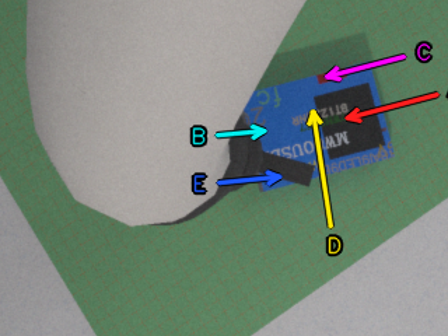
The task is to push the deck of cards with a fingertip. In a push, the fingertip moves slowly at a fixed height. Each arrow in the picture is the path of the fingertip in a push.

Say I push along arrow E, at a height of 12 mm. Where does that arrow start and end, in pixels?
From [219, 182] to [279, 176]

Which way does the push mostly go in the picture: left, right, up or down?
right

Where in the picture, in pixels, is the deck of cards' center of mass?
[315, 126]

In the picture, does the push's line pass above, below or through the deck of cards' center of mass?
Below it

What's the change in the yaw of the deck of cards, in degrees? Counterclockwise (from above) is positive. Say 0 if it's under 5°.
16
